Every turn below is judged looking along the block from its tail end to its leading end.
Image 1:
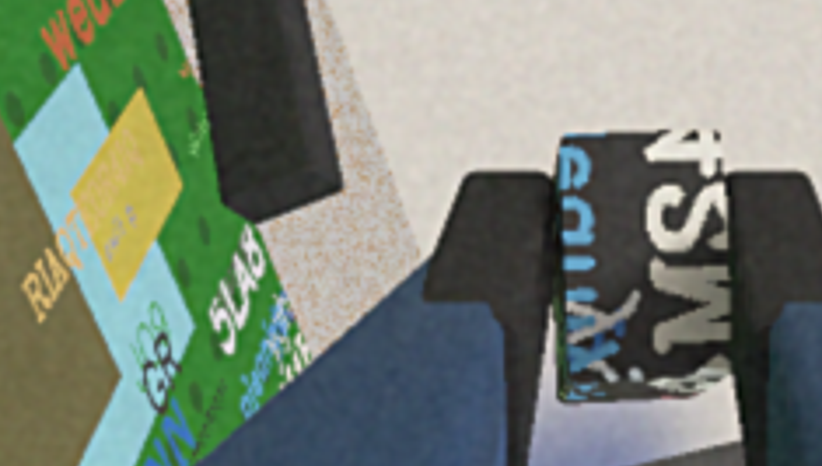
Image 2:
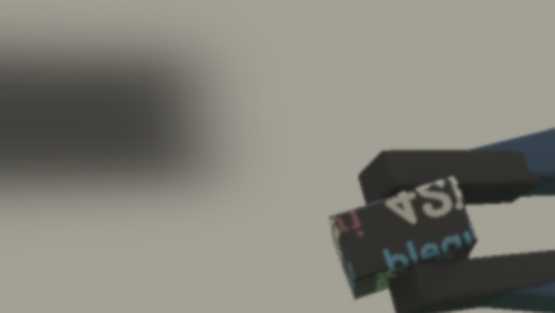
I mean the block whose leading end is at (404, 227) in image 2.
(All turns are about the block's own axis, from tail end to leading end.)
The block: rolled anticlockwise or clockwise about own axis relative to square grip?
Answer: Clockwise
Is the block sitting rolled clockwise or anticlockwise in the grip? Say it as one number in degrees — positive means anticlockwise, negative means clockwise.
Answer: -5
